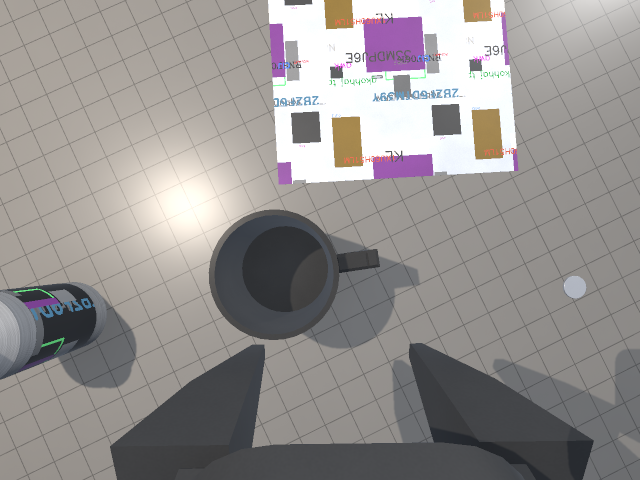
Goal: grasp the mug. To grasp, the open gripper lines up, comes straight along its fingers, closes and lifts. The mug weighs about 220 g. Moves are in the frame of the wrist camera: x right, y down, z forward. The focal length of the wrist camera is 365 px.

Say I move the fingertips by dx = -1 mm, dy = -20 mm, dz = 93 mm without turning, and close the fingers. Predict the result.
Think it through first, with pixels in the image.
Open fingertips: [283, 279] and [373, 278]
Their height above the table: 63 mm
Way in: clear.
The fingers overlap it by 30 mm from their tips.
Width at the pads: 12 mm
Once gripped, the pads press on it about 10° from head-on.
Weight: about 220 g
Center of mass: [289, 269]
The pads can hold that.
Answer: It's held firmly, and lifts cleanly.

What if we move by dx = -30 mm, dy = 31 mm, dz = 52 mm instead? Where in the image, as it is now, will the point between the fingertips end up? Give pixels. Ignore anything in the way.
[280, 376]

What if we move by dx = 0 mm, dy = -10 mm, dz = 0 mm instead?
[337, 326]

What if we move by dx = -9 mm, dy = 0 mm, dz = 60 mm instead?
[317, 319]

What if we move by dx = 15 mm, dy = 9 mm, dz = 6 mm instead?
[370, 365]
